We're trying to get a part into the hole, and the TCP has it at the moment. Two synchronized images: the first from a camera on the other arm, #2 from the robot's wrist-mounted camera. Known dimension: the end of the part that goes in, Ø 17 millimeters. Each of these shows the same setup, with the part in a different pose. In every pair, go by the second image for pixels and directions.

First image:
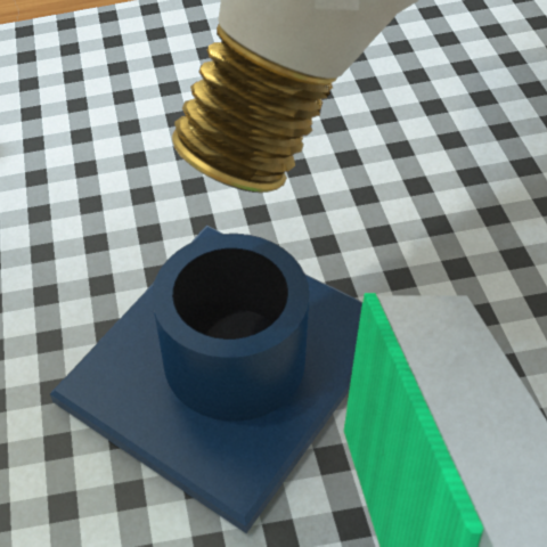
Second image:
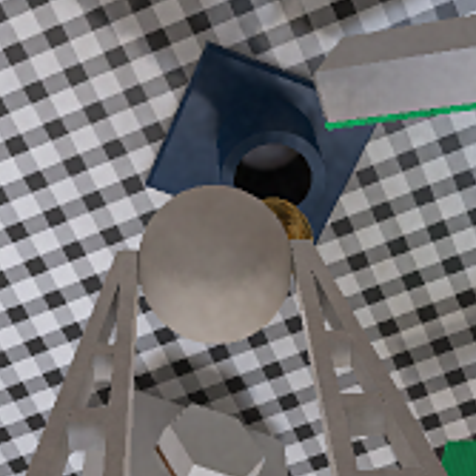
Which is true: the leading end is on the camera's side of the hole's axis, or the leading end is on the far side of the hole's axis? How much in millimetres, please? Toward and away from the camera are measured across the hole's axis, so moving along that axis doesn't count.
Camera's side, 0.4 mm
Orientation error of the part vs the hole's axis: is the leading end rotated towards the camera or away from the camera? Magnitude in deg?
Away, 26°
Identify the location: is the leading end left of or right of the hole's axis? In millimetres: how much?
Left, 1.7 mm
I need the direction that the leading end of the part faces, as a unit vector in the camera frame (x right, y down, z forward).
[0.42, 0.06, 0.91]

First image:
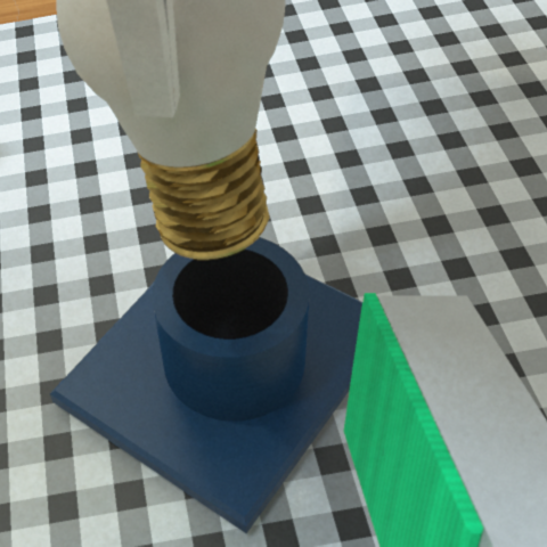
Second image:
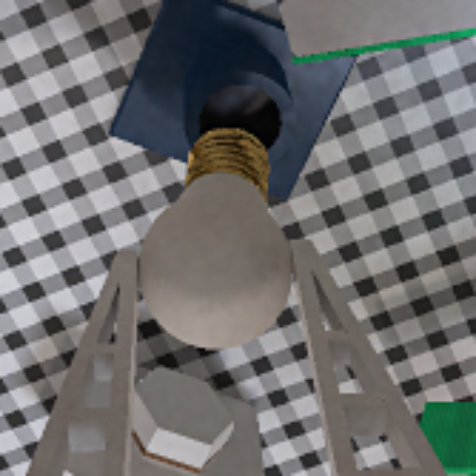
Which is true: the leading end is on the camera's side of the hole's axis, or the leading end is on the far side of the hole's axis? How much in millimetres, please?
Far side, 2.3 mm
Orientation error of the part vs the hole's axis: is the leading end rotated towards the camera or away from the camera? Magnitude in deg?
Towards, 7°
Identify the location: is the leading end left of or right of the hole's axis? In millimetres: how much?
Left, 3.2 mm
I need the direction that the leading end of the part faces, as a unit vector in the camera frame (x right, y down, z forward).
[0.13, -0.44, 0.89]

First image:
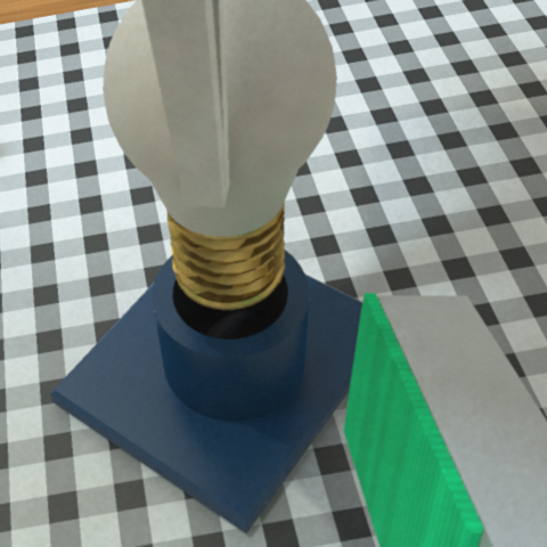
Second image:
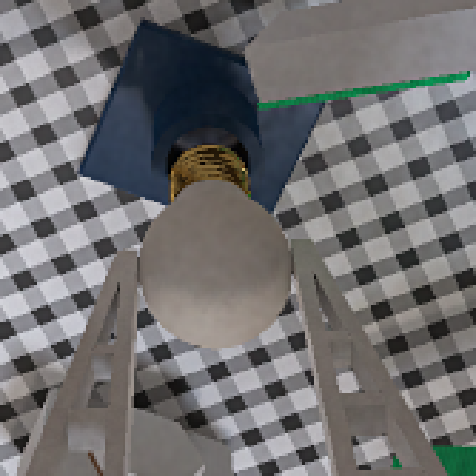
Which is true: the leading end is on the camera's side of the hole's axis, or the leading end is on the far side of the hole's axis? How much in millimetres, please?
0.0 mm
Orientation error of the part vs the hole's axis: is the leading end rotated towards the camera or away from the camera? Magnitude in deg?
0°
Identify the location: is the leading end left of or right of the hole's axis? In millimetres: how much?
0.0 mm
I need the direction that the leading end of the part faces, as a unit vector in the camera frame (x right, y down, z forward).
[0.01, -0.31, 0.95]

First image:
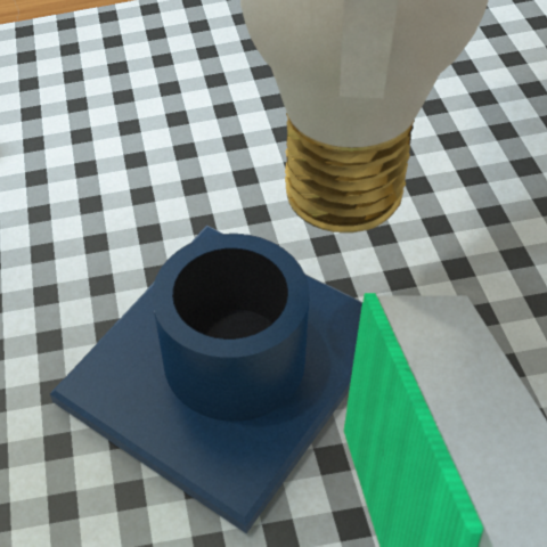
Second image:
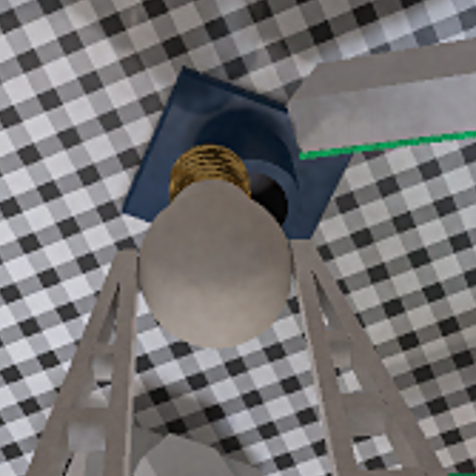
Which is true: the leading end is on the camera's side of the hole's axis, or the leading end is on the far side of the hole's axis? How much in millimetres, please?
Camera's side, 16.2 mm
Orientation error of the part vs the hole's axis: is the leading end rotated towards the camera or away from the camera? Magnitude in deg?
0°
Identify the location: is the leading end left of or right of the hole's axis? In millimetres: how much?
Left, 8.0 mm
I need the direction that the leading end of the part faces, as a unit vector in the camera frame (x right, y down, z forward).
[0.01, -0.31, 0.95]

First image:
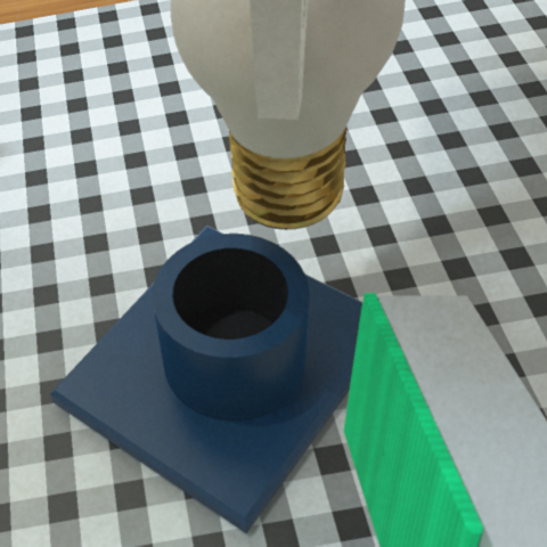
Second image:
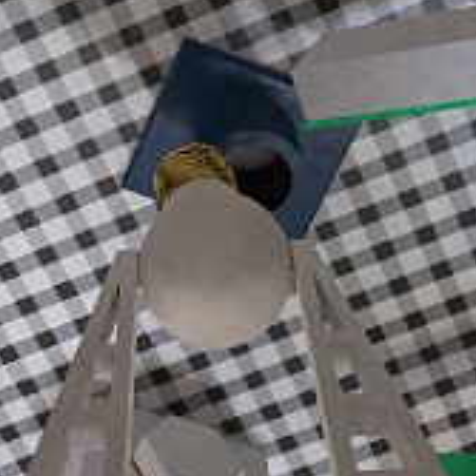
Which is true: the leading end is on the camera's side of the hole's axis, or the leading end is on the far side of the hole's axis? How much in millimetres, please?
Camera's side, 7.9 mm
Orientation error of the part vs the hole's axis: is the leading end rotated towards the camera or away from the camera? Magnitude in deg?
Towards, 1°
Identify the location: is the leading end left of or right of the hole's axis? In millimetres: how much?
Left, 12.5 mm
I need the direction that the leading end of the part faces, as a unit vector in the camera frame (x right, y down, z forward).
[-0.08, -0.32, 0.94]

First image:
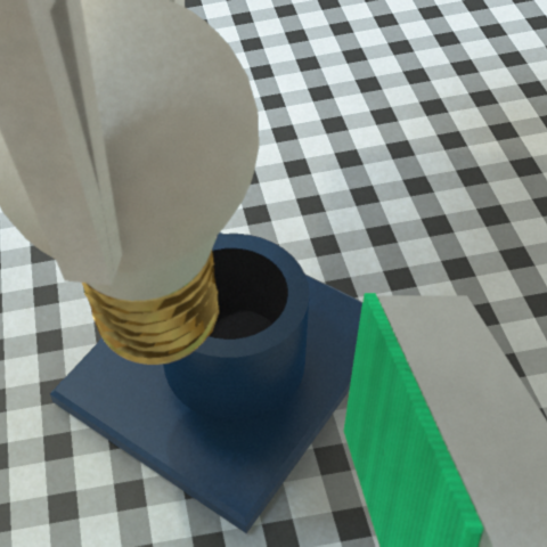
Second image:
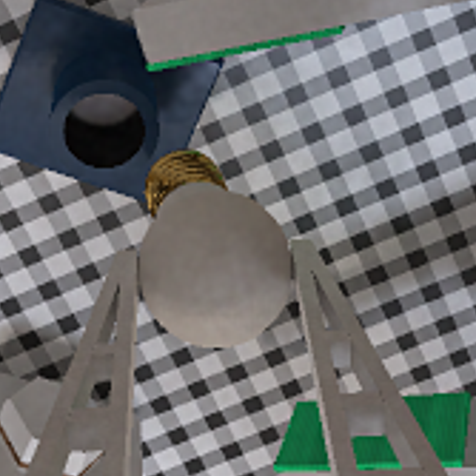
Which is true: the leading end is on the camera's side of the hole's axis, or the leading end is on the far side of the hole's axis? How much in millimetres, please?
Far side, 6.8 mm
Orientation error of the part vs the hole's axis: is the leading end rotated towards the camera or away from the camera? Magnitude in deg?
Away, 1°
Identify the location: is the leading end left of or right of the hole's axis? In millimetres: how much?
Right, 16.2 mm
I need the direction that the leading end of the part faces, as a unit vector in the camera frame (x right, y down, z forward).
[-0.15, -0.28, 0.95]
